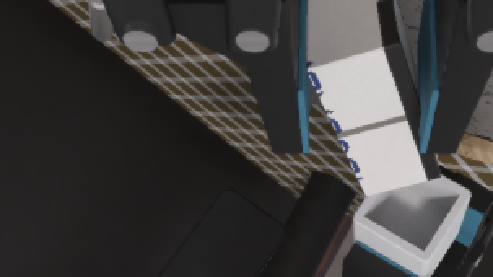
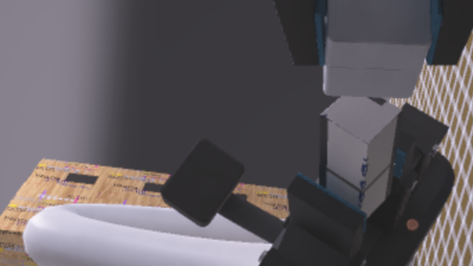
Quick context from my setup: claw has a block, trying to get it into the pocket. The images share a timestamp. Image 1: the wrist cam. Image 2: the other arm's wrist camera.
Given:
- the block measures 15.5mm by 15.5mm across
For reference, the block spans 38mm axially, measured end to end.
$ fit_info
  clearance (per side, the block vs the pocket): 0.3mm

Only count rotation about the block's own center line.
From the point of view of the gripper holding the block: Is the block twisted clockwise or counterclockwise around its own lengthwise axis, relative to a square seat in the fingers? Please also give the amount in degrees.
5.2° counterclockwise
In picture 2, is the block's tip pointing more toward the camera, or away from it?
Toward
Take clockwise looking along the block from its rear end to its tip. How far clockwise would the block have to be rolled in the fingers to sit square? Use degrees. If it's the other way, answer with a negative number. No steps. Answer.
5.2
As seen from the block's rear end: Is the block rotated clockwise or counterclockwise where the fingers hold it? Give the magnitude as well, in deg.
5.2° counterclockwise
